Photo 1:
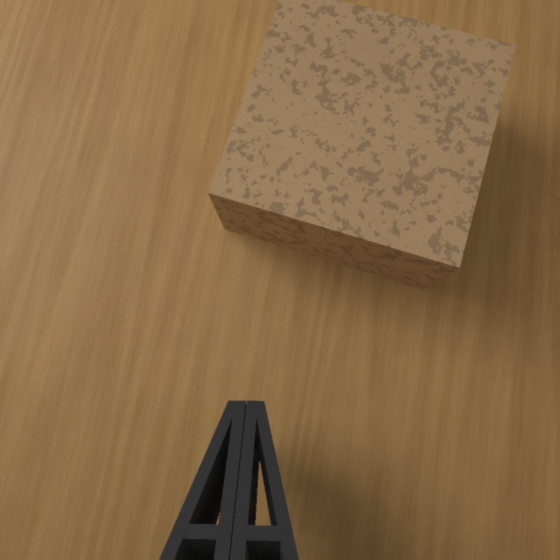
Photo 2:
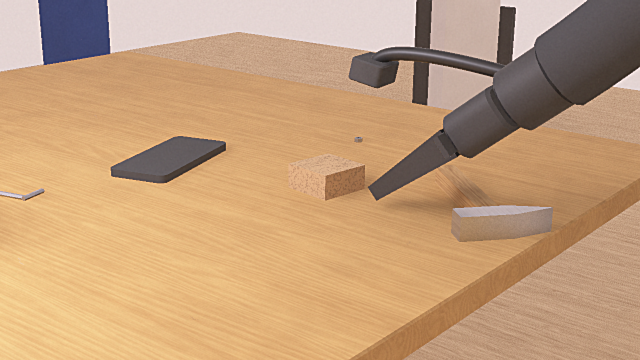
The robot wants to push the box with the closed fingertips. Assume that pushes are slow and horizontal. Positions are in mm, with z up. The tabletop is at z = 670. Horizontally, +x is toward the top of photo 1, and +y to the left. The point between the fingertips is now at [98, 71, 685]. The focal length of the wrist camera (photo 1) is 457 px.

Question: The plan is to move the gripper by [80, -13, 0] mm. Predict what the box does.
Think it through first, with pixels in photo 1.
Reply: The push goes from [248, 422] to [298, 115].
In photo 1, it goes mostly up.
The center of mass is at [357, 145].
The push's line passes left of the center of mass.
Pushing up, left of the center of mass, turns it clockwise.
Answer: It slides, and turns clockwise by about 35° (seen from above).
